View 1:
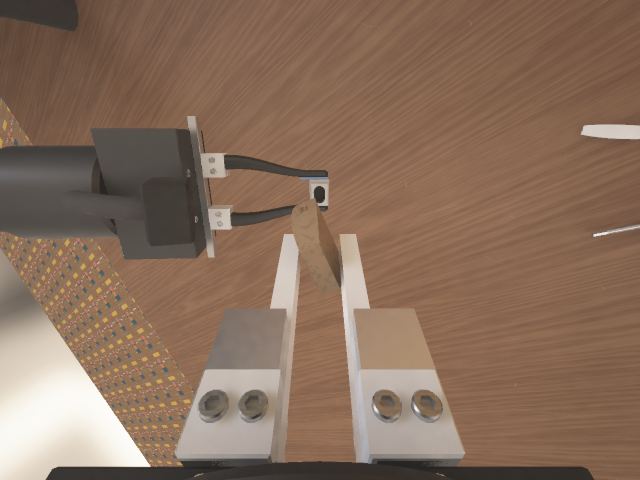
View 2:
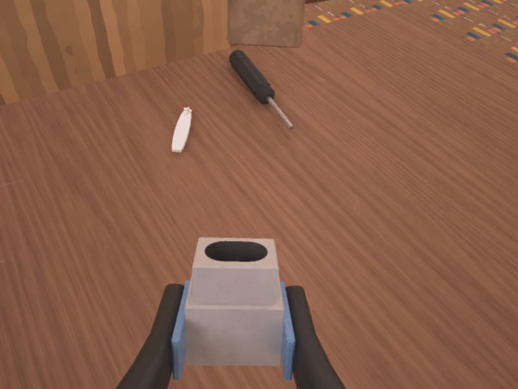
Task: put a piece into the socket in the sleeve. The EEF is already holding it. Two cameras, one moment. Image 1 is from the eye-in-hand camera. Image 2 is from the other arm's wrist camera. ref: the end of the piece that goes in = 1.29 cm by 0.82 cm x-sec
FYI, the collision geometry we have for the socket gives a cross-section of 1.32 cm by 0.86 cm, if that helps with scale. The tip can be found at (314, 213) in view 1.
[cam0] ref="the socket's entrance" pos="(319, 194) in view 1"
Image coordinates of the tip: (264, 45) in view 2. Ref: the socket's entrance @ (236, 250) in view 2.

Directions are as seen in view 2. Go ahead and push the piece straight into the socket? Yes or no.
No. Swing the piece's rear end 2° towards the camera, pivoting on its tip. Roll it 23° clockwise, as seen from its rear end. Shift the piece 3.9 mm left and 2.8 mm away from the camera. Then slide it straight in.
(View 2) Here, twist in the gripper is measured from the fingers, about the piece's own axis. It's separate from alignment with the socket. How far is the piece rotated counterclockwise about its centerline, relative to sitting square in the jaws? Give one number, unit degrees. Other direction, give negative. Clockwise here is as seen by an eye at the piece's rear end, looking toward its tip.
23
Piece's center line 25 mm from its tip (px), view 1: (315, 225)
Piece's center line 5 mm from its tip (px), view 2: (266, 12)
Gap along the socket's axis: 40.6 mm
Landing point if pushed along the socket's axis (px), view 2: (255, 258)
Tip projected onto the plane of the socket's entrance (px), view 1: (315, 199)
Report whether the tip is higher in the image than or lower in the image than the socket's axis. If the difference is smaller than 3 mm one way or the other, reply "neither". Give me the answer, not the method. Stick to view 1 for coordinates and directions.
Lower
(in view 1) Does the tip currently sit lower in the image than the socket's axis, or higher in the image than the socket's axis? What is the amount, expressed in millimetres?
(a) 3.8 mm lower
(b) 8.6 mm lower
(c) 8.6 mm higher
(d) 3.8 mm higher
a
